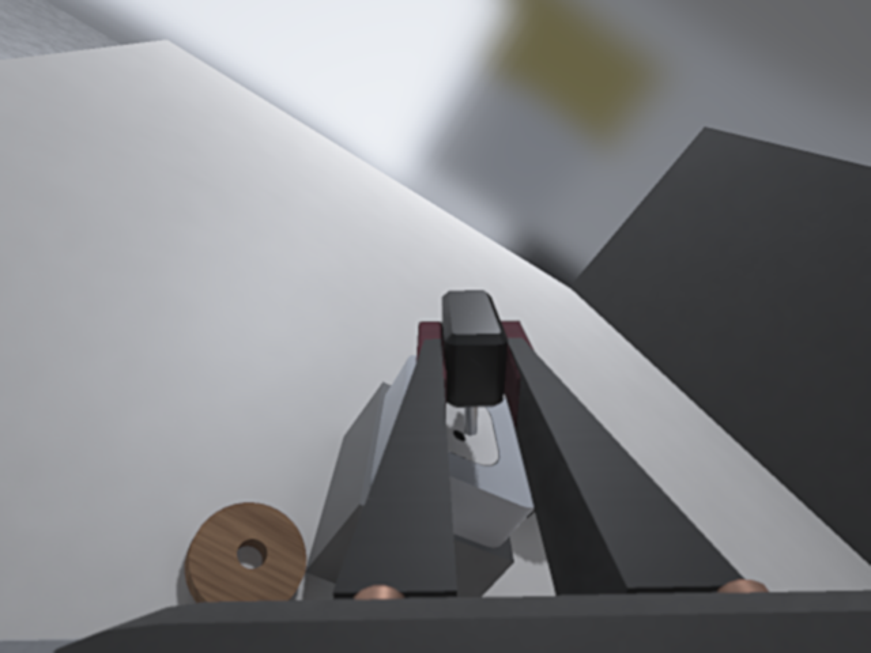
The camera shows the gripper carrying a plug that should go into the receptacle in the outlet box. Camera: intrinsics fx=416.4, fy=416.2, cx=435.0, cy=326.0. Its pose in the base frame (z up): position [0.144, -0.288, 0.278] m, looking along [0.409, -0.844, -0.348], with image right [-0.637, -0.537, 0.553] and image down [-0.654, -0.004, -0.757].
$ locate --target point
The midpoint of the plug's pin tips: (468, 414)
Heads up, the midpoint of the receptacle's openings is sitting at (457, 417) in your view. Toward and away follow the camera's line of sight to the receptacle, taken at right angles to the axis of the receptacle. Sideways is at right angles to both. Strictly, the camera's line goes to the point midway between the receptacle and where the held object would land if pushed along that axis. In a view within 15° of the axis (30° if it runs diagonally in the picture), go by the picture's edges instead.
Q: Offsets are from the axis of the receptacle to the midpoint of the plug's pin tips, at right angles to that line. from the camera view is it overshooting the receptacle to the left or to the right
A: to the right
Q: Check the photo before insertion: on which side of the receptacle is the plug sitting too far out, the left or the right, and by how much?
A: The right, 2 mm
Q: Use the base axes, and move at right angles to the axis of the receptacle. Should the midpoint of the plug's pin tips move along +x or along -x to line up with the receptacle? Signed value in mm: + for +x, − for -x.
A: 3
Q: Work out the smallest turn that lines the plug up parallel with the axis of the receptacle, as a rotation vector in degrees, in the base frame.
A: [19, -23, 0]
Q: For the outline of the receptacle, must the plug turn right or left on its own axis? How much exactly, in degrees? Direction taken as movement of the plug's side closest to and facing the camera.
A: 0°
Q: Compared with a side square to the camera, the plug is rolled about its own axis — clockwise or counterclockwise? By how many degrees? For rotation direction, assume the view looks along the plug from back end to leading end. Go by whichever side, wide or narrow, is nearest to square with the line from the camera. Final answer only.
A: counterclockwise, 6°
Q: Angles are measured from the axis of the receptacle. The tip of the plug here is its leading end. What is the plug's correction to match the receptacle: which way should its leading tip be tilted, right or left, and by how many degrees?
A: Left, 27 degrees
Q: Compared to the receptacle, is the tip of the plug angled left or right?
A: Right.
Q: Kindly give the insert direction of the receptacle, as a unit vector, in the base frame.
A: [-0.06, -0.05, -1.00]
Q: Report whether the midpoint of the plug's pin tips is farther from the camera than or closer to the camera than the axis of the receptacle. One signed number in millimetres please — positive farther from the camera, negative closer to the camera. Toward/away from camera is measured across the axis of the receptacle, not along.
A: -1
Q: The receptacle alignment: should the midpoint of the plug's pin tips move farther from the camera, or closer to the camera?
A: farther
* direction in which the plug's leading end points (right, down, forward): [0.01, 0.91, 0.41]
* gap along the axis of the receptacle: 4 mm
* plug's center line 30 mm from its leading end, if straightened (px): (516, 346)
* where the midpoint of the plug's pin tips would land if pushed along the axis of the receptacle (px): (461, 423)
